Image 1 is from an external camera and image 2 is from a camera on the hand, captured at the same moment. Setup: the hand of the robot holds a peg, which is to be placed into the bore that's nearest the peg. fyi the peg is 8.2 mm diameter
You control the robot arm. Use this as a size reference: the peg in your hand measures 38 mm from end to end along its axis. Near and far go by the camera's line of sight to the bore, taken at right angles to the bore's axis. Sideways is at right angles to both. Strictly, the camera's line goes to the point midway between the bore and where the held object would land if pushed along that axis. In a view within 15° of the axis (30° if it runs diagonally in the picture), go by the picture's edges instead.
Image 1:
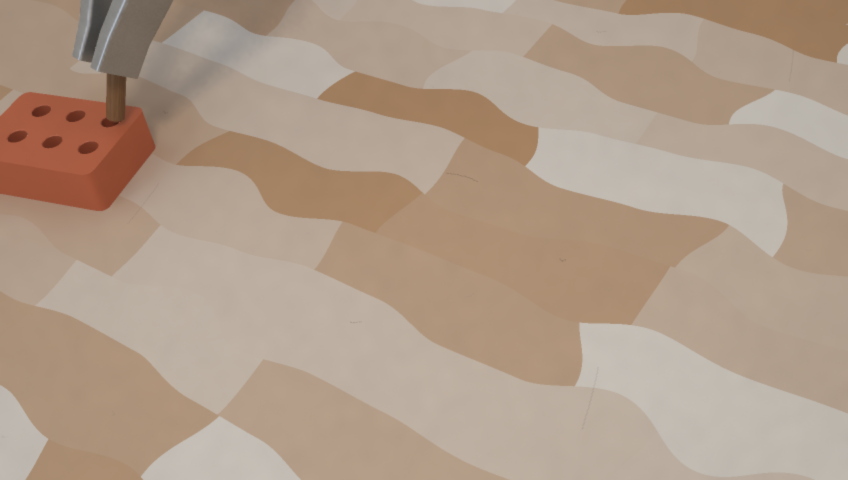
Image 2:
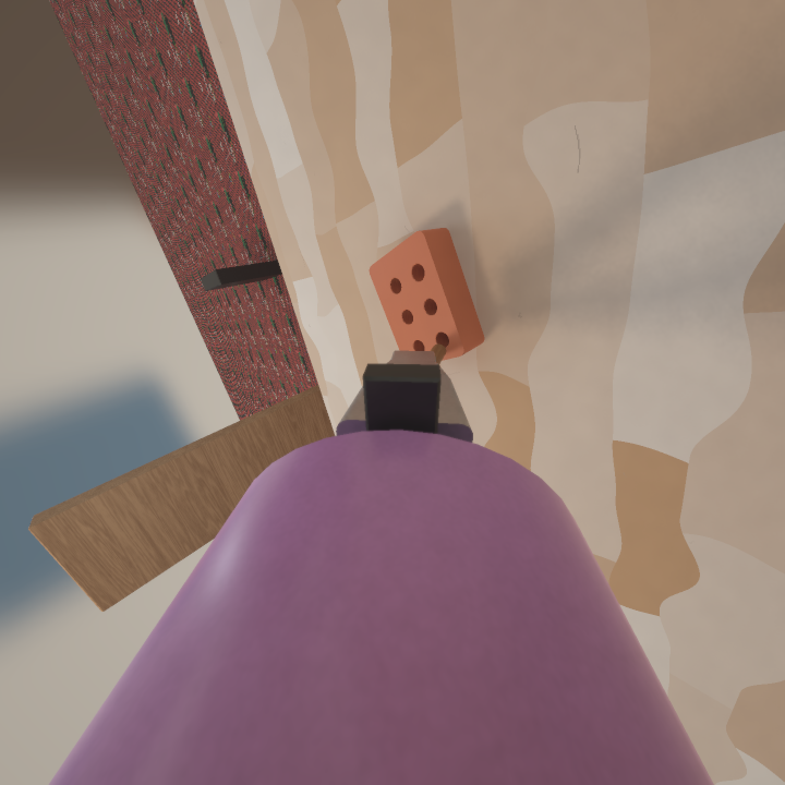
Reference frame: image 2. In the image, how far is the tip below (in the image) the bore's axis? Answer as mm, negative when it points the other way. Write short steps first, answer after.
Tip at (439, 349), bore at (442, 340)
Gap along the axis ≈ 2.7 mm
Pushed straight in, it lands at (442, 348)
Its miss has a component of 7.6 px toward the bottom of the picture
Scale that way ≈ 1.8 px/mm
Offset = 7.6 / 1.8 = 4.2 mm
=> +4.2

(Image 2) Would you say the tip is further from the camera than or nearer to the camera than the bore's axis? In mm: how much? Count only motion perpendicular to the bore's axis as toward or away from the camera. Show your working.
Image 2: tip at (439, 349), bore at (442, 340)
Image 1: tip at (115, 119), bore at (110, 120)
Let g be the gap along the axis, d the offset away from image 2's camera, and s the offset downward in image 2
s ≈ 4.2 mm
In image 2 it looks 3.5 mm out along the axis: 0.65 g + 0.76 d - 0.01 s = 3.5
In image 1 it looks -0.1 mm out along the axis: 0.83 g - 0.45 d - 0.32 s = -0.1
Solving: g = 2.8 mm, d = 2.3 mm
=> further, 2.3 mm

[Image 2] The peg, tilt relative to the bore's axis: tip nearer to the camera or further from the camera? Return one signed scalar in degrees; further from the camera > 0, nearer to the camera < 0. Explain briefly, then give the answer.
Tip at (439, 349)
10 mm back along its center line: (434, 358)
If it were straight, that would be at (428, 355)
The difference has a component of 3.5 px nearer to the camera
At about 1.38 px/mm, that's 3.5 / 1.38 = 2.5 mm
Its rear end leans asin(2.5 / 10) = 14° that way, so its tip points further from the camera
=> +14

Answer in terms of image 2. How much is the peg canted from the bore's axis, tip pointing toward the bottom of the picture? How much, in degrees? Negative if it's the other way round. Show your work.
Tip at (439, 349)
10 mm back along its center line: (434, 358)
If it were straight, that would be at (428, 355)
The difference has a component of 4.6 px toward the bottom of the picture
At about 1.88 px/mm, that's 4.6 / 1.88 = 2.4 mm
Its rear end leans asin(2.4 / 10) = 14° that way, so its tip points toward the top of the picture
=> -14
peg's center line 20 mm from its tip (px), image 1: (116, 78)
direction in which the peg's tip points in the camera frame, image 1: [-0.20, 0.82, 0.53]
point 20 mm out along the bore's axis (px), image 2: (418, 351)
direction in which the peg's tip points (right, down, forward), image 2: [0.40, -0.54, 0.74]
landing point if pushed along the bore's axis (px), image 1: (117, 124)
